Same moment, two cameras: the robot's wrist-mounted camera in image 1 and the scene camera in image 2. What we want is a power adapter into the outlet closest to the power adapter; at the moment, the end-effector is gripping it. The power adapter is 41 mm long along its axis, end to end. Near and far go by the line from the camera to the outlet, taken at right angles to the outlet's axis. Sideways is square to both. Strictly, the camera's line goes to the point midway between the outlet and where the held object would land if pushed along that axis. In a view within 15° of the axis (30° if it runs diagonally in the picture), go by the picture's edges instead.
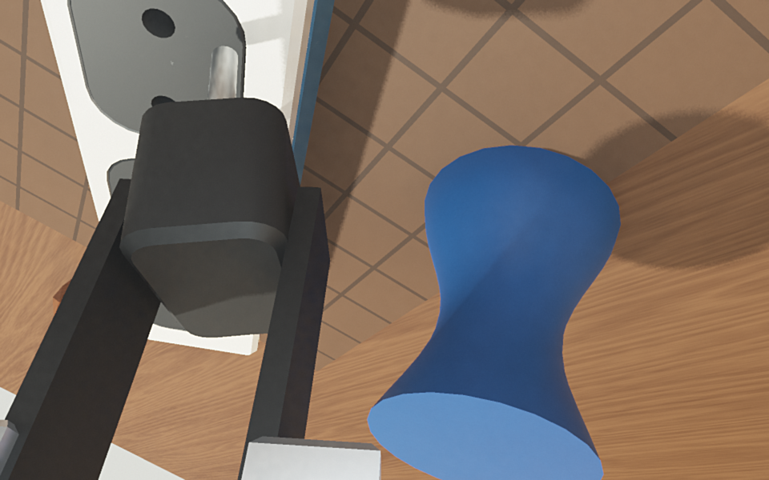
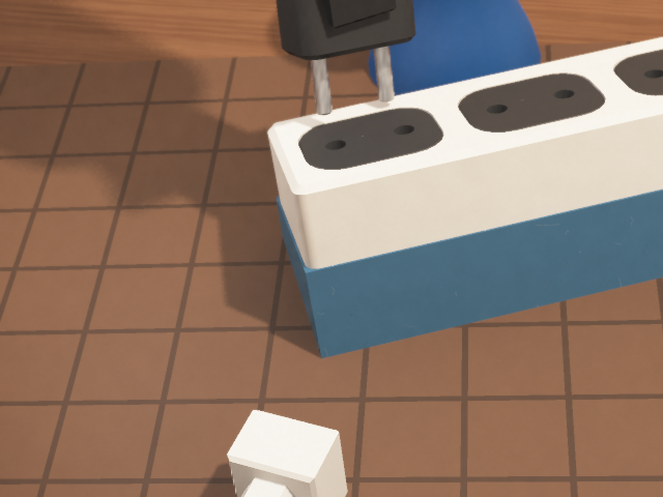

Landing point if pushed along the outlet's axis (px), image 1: [240, 84]
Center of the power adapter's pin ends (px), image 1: [237, 94]
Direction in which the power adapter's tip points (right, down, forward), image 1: [-0.09, -0.85, 0.52]
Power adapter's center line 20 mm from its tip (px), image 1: [232, 180]
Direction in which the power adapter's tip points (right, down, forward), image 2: [0.11, 0.94, 0.32]
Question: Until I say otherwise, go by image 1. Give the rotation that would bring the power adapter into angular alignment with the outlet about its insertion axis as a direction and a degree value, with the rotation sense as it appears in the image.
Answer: clockwise 14 deg
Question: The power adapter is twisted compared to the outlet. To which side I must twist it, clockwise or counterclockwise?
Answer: Clockwise
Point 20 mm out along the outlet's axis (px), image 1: [125, 141]
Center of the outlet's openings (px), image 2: [370, 137]
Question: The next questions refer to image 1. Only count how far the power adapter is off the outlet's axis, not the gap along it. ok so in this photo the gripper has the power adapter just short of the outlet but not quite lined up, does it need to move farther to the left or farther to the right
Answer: farther to the left
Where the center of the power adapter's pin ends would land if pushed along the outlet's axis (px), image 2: [357, 116]
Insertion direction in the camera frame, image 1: [0.06, -0.79, 0.61]
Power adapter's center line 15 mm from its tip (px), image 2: [350, 53]
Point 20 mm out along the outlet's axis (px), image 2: [359, 69]
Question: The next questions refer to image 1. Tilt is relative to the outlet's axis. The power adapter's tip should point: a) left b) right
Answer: b
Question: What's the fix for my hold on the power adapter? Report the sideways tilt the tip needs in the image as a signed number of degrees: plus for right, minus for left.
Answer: 11°
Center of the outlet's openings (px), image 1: [162, 68]
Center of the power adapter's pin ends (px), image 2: [355, 107]
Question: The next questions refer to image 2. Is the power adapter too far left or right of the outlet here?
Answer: left
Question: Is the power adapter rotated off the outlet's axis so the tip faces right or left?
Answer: Left
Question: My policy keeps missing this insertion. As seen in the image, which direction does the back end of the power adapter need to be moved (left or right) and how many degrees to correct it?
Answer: Left, 2 degrees
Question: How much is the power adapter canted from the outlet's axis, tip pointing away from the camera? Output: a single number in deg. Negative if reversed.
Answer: -11
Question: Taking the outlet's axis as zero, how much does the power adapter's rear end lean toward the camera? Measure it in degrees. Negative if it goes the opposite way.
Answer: -11
